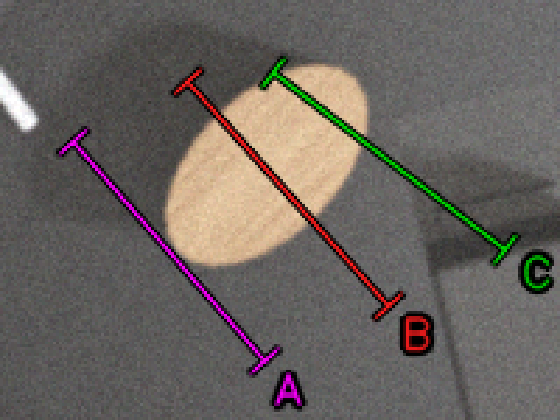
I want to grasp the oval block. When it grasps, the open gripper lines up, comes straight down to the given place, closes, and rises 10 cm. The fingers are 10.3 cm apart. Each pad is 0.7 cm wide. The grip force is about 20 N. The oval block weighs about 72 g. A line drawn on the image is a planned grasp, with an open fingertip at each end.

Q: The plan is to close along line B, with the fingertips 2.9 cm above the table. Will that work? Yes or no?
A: Yes
